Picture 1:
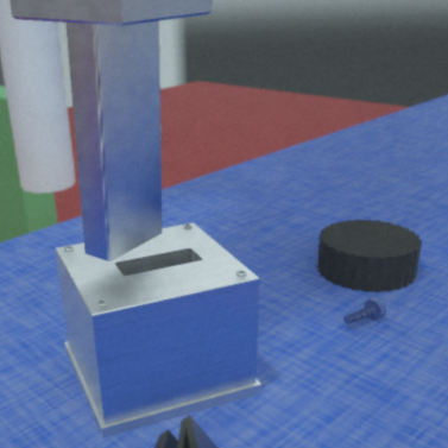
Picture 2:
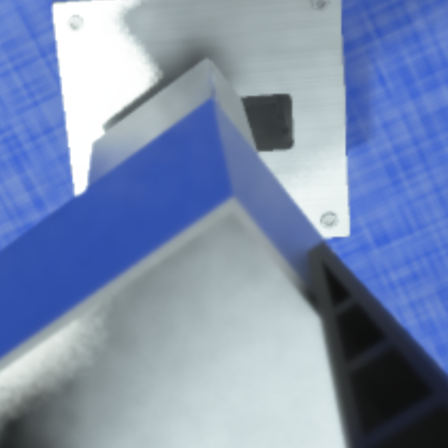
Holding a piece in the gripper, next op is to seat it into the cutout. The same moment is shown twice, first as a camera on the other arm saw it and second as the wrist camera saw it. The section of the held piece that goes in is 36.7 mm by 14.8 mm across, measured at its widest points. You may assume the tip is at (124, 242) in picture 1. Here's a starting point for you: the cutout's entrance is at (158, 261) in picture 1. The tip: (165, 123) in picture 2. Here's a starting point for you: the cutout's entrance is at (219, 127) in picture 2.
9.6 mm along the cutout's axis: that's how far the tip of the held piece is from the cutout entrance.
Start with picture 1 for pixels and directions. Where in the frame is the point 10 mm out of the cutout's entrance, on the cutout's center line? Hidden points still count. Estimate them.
(157, 240)
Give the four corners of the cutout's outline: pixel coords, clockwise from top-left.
(113, 262), (190, 247), (204, 260), (123, 276)
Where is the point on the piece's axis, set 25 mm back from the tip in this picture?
(122, 187)
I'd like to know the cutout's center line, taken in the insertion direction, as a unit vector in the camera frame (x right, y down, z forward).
[0.05, 0.89, 0.46]
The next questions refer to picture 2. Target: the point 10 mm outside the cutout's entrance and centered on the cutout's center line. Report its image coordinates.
(221, 139)
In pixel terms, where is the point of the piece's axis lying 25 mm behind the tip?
(168, 161)
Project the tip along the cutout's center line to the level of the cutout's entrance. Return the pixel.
(165, 112)
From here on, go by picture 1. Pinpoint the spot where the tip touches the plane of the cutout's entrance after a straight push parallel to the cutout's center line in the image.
(126, 262)
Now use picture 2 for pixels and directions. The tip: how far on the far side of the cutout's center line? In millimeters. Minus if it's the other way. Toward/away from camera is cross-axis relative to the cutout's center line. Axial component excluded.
-5.1
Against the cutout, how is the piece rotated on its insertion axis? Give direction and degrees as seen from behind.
Anticlockwise 33°
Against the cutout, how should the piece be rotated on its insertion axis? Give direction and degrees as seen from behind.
Clockwise 33°
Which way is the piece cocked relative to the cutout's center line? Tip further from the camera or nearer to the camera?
nearer
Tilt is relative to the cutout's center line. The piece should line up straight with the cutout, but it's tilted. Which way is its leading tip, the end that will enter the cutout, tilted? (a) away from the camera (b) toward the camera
b
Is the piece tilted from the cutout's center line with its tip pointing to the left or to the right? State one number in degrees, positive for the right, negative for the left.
-1
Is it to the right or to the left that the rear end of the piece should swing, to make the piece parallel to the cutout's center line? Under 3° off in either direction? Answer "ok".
ok
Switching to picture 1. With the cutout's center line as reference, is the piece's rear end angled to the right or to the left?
right
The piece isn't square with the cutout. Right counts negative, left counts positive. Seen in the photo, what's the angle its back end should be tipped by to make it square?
2°
